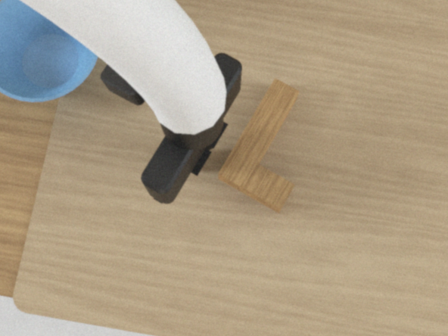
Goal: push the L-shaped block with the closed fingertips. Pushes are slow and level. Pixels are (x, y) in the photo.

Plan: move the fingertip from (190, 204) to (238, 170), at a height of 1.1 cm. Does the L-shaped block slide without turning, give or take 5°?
Yes.

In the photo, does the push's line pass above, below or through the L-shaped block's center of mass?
Through it

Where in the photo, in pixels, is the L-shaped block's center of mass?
(261, 149)

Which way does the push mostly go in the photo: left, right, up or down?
right
